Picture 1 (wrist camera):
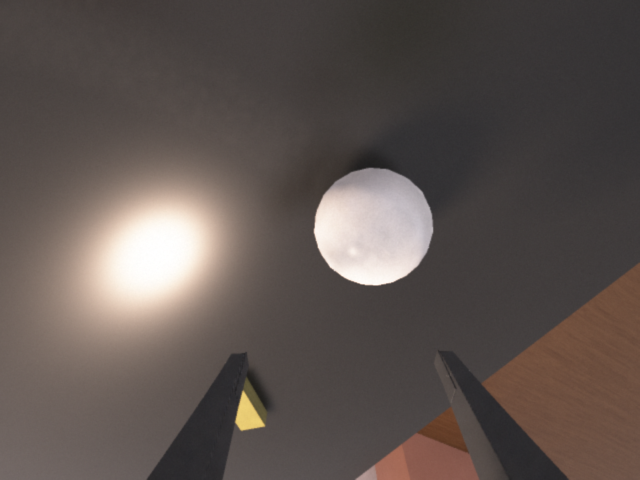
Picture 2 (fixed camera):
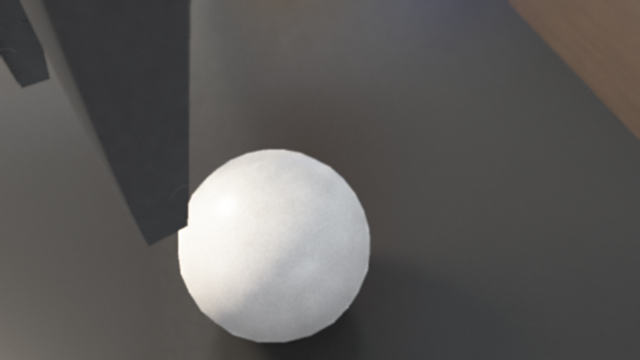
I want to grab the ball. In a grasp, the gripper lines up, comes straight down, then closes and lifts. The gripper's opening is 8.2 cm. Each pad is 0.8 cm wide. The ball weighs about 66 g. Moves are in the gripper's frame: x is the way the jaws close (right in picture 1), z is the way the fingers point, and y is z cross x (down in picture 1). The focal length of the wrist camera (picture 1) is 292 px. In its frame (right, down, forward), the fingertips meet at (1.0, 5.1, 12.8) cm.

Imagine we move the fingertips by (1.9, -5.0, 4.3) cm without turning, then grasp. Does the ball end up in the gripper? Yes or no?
Yes
